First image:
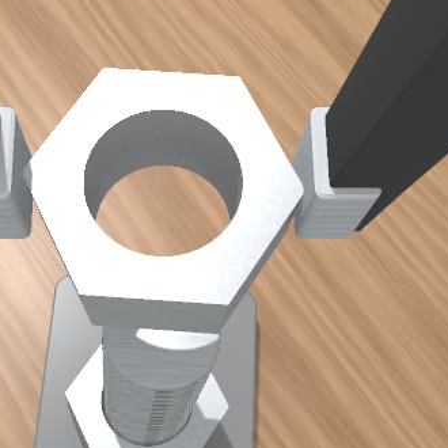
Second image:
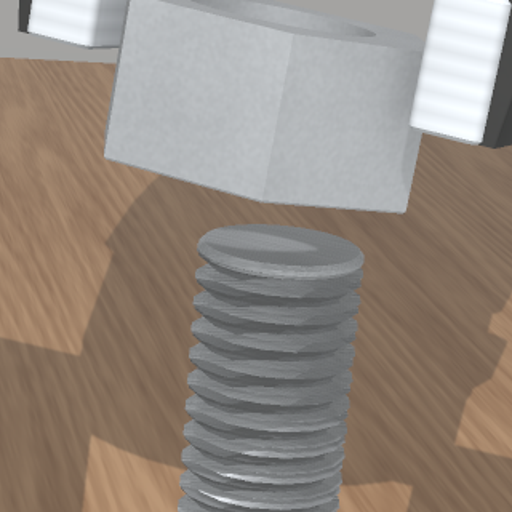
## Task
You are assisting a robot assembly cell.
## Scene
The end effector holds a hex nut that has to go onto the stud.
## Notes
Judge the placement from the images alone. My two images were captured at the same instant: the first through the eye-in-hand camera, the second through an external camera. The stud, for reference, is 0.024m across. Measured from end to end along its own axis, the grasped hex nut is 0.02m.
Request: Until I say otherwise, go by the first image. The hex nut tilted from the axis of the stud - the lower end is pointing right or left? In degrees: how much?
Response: 3° right
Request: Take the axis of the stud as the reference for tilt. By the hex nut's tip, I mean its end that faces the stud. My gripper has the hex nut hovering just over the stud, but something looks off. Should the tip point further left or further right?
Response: Further left.
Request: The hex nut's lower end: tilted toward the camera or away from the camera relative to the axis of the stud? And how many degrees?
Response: 6° away
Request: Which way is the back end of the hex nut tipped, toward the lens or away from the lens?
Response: Toward the lens
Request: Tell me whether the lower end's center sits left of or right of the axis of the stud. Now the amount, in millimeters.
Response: 3.3 mm left
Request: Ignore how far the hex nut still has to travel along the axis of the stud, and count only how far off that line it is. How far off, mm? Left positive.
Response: 3.3 mm
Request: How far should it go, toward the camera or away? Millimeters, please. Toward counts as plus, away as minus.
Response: +15.1 mm
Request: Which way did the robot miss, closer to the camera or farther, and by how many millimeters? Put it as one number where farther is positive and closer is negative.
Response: +15.1 mm
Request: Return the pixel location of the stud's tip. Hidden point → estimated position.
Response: (162, 330)
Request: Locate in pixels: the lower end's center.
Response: (163, 227)
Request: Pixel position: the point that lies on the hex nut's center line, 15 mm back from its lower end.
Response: (163, 194)
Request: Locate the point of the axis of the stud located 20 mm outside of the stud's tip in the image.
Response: (170, 292)
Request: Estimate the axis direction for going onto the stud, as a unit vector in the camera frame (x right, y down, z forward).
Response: [-0.07, 0.36, 0.93]
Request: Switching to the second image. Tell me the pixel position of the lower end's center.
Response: (250, 172)
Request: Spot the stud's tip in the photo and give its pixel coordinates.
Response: (282, 244)
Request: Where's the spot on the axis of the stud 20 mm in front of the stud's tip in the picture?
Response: (294, 101)
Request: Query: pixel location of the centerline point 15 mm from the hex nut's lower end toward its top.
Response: (272, 57)
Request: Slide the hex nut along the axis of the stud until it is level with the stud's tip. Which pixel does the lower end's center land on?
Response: (242, 268)
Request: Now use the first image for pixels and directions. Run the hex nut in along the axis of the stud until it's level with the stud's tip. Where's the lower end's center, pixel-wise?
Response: (158, 257)
